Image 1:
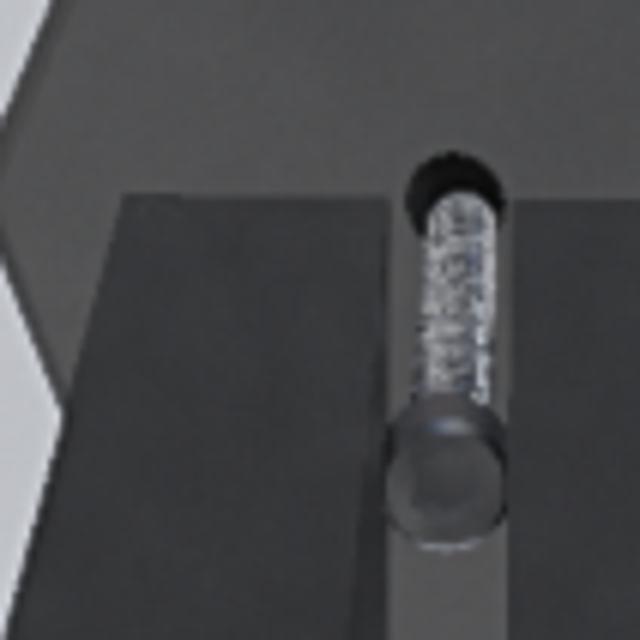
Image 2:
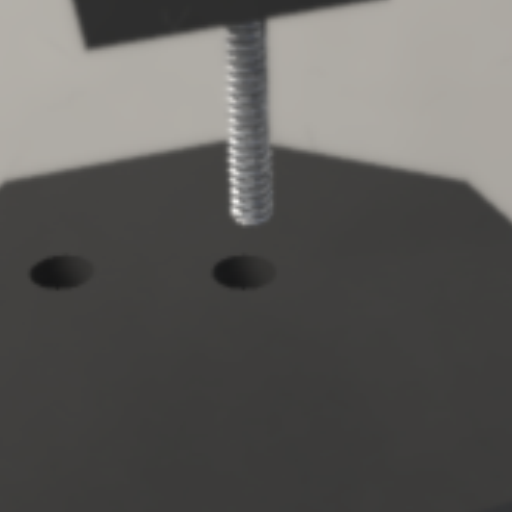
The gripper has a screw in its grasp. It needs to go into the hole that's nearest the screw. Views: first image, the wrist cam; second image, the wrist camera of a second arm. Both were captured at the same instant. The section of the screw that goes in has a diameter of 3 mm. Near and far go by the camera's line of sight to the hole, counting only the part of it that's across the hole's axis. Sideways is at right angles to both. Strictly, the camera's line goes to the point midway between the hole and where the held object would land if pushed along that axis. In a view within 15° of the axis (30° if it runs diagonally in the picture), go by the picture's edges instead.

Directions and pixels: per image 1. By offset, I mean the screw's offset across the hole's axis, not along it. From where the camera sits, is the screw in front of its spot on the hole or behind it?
in front
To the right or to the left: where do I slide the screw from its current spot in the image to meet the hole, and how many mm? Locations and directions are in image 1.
To the left, 0.7 mm
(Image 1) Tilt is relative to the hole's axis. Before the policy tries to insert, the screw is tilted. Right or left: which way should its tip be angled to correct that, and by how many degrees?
Right, 6 degrees
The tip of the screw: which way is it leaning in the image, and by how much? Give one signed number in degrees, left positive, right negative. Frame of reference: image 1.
6°
